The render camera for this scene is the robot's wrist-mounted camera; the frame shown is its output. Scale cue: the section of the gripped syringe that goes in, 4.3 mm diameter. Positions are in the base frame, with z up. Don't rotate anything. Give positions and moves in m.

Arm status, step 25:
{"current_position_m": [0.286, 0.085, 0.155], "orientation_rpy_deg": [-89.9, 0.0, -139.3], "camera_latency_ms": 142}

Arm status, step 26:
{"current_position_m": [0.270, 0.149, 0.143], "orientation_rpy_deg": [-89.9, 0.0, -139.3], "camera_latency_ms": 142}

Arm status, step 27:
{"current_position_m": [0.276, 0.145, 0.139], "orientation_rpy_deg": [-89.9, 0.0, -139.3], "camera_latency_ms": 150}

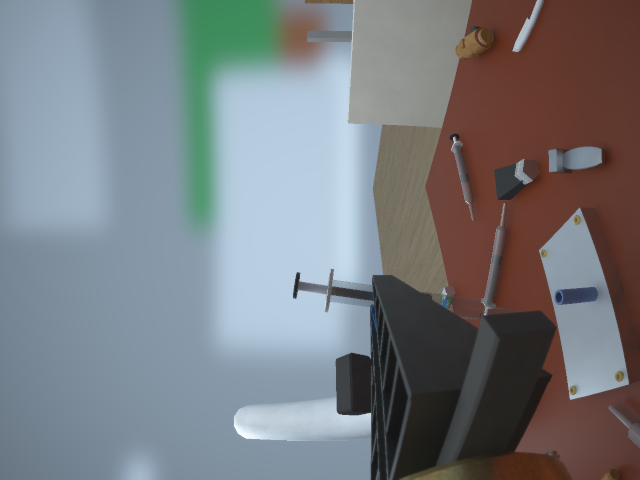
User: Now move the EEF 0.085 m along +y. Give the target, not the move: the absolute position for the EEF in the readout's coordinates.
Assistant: [0.276, 0.230, 0.139]
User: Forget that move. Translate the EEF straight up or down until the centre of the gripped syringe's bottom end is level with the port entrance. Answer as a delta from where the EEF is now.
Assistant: [0.000, 0.000, -0.025]
